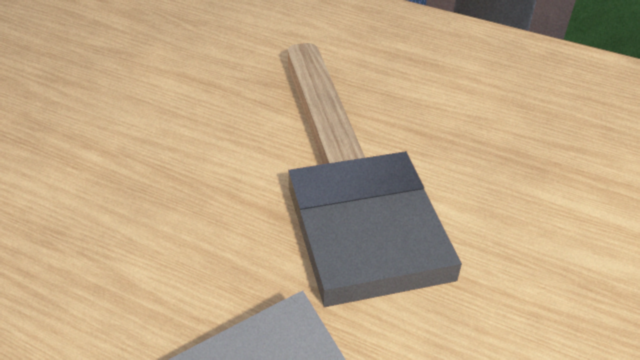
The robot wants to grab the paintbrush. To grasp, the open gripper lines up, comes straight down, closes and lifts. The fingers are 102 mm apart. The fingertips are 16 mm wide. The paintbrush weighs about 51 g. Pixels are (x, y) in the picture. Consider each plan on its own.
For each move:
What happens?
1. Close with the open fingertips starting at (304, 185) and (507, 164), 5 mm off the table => A finger hits the paintbrush on the way in.
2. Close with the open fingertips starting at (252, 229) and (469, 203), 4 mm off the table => It's held firmly, and lifts cleanly.
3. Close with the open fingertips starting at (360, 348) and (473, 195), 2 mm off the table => It slips out as the fingers close.
